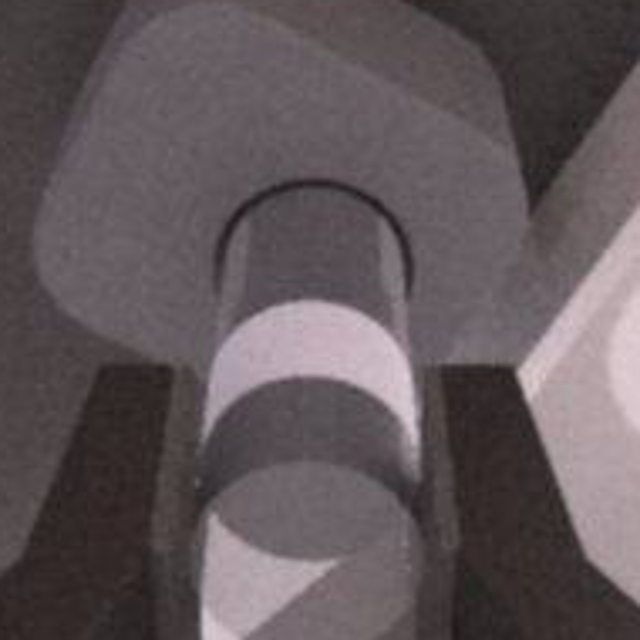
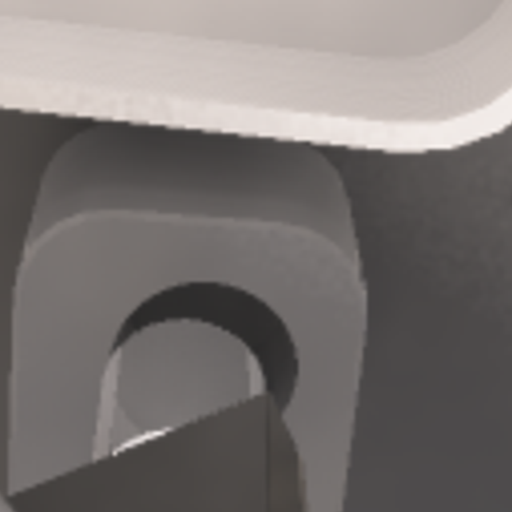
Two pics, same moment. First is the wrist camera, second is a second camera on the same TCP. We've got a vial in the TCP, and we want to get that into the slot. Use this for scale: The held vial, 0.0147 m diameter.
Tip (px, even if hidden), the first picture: [313, 265]
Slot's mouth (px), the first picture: [313, 271]
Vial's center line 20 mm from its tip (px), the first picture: [311, 378]
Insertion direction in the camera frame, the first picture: [0.00, -0.47, 0.89]
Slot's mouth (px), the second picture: [203, 369]
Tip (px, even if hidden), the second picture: [183, 389]
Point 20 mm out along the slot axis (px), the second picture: [202, 472]
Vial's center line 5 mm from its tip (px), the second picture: [182, 414]
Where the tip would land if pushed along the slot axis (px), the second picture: [184, 376]
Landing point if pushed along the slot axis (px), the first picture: [314, 251]
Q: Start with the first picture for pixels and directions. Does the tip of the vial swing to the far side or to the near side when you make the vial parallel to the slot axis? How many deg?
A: 0°
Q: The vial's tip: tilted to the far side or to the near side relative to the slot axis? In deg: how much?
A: 0°
